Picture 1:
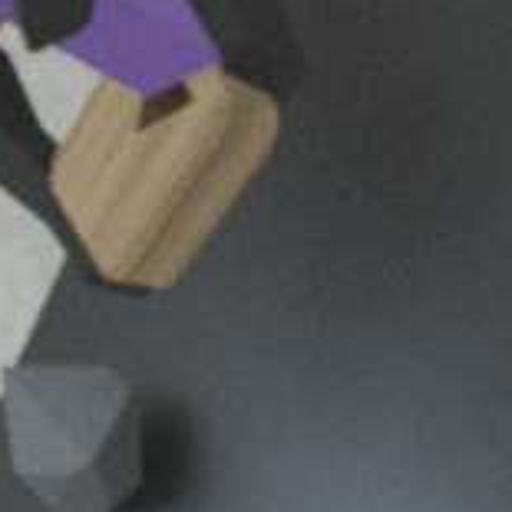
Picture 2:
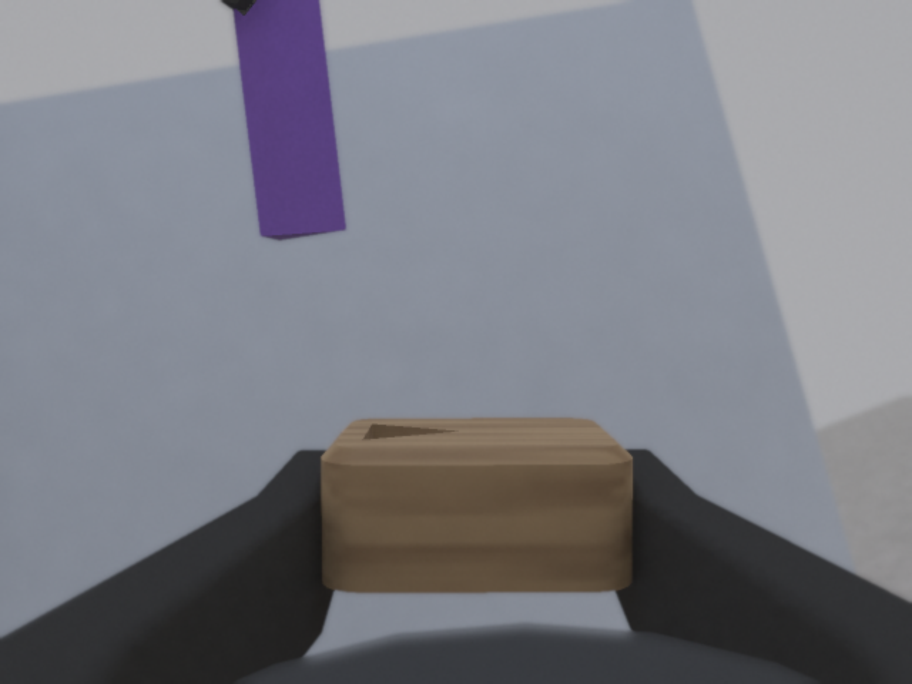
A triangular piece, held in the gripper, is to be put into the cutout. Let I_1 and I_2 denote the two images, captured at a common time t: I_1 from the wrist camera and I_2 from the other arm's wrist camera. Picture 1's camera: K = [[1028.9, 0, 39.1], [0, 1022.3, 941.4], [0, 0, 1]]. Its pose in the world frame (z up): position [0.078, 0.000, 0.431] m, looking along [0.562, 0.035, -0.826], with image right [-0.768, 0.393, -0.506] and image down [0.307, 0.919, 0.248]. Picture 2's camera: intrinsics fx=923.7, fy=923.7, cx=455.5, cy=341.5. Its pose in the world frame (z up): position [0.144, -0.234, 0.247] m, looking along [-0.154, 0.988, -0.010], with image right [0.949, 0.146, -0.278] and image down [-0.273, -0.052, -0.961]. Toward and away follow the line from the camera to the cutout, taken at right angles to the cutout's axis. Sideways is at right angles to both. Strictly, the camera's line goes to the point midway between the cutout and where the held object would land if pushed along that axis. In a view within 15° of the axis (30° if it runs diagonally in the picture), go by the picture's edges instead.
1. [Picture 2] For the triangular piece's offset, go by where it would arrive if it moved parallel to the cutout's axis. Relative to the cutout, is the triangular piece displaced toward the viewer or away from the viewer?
Away from the viewer
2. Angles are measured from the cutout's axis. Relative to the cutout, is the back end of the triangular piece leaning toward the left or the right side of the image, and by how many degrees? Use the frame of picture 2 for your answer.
Toward the left side, 6.2 degrees
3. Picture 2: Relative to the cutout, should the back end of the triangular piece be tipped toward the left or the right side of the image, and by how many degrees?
Toward the right side, 6.2 degrees
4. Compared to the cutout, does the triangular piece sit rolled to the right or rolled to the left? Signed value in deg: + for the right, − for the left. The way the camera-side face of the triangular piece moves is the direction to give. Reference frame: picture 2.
-1.2
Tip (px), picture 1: (181, 49)
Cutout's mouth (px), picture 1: (162, 91)
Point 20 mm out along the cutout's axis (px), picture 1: (84, 66)
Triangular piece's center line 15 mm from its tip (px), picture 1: (120, 10)
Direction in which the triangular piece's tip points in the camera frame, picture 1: [0.64, -0.28, 0.72]
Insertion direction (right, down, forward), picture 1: [0.70, -0.32, 0.64]
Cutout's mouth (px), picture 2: (398, 431)
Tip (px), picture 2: (295, 235)
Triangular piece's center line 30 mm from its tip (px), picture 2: (270, 25)
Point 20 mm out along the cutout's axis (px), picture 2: (397, 271)
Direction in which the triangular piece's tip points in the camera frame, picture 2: [0.11, 0.99, 0.06]
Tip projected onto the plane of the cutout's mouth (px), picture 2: (297, 412)
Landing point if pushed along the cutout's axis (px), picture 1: (279, 86)
